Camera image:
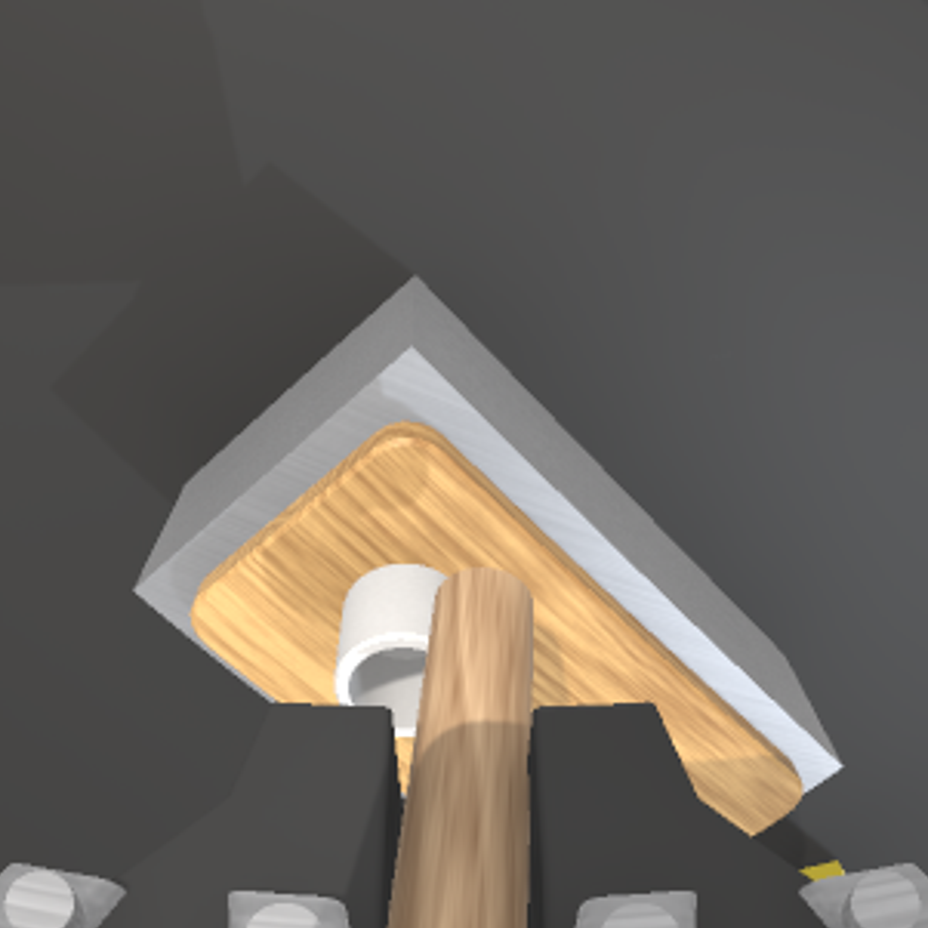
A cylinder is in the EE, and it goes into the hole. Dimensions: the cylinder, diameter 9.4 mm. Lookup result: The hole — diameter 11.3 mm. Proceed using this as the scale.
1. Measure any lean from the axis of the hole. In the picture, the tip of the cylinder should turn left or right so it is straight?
left

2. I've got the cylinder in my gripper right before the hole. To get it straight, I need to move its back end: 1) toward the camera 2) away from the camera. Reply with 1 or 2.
1

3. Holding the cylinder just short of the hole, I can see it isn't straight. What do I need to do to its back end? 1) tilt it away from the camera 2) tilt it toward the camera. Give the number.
2

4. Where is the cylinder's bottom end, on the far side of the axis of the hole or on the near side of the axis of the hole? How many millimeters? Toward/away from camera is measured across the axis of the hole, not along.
Near side, 11.2 mm

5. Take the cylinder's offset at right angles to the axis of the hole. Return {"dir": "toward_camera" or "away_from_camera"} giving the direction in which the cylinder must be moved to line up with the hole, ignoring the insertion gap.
{"dir": "away_from_camera"}

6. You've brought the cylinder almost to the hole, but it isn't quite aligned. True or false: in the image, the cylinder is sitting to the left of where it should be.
False

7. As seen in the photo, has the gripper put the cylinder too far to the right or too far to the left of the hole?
It has put it too far to the right.

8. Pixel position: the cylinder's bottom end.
(483, 605)

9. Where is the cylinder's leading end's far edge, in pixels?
(483, 640)

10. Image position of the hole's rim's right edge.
(459, 689)

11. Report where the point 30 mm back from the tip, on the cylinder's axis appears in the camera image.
(462, 872)

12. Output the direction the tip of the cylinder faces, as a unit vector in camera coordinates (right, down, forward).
[0.07, -0.38, 0.92]

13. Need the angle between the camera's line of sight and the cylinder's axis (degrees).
42°

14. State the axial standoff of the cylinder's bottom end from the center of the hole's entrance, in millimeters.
0.8 mm

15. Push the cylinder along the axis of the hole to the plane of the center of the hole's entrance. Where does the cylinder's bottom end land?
(483, 600)

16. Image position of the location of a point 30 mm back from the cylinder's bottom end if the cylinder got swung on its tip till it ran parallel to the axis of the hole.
(507, 846)
